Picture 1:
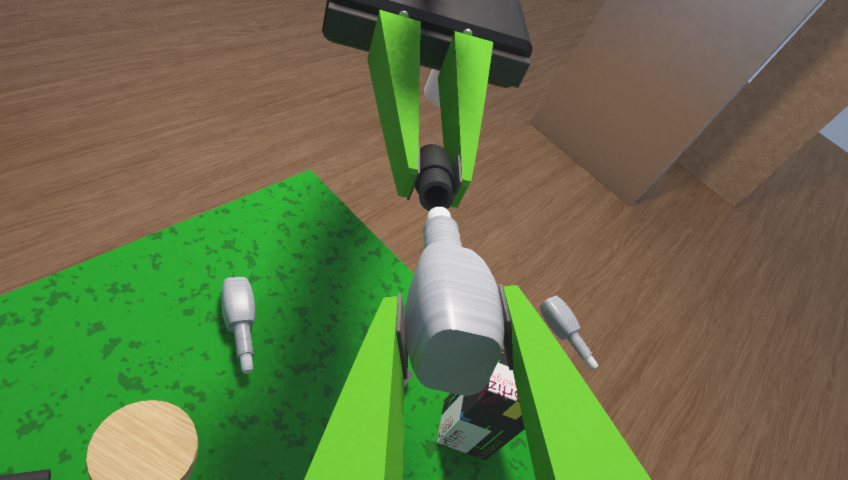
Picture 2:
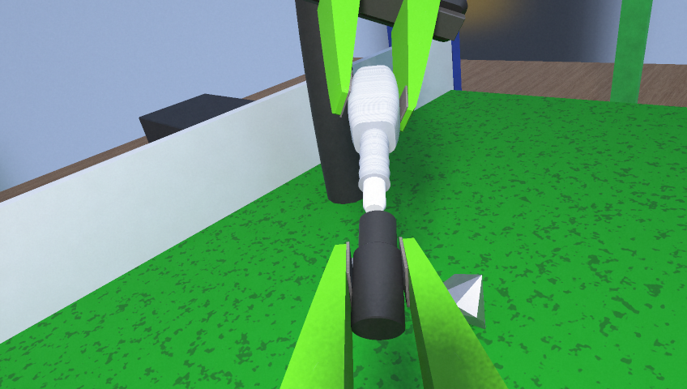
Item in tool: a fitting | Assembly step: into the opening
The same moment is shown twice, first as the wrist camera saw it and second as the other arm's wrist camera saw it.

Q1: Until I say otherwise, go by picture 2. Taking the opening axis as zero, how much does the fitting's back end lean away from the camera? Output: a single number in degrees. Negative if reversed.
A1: 0.5
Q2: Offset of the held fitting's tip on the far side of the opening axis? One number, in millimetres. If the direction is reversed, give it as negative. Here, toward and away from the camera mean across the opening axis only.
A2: 3
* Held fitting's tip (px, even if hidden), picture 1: (438, 215)
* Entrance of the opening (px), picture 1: (436, 197)
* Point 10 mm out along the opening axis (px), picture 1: (437, 208)
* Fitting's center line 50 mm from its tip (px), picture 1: (449, 293)
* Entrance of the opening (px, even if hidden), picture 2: (377, 221)
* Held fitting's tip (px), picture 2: (374, 210)
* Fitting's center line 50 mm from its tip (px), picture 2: (374, 121)
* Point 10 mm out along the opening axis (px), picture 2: (377, 199)
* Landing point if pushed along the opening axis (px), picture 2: (374, 227)
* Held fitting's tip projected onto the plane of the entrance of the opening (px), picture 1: (437, 206)
